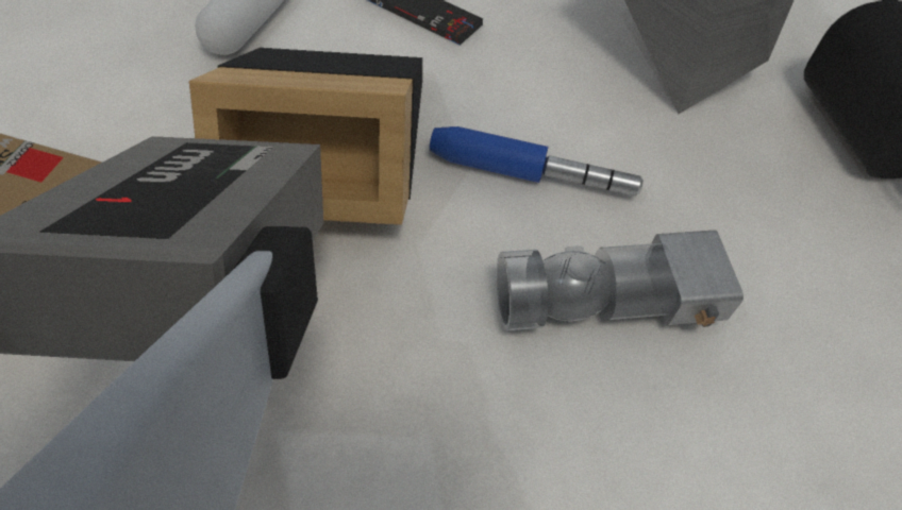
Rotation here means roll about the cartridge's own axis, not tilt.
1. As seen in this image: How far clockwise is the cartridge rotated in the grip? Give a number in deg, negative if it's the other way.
2

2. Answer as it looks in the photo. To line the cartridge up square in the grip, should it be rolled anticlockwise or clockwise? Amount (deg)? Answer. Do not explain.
2 degrees anticlockwise

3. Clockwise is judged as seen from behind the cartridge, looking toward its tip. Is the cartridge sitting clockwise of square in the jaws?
yes

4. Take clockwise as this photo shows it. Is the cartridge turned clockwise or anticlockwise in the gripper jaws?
clockwise
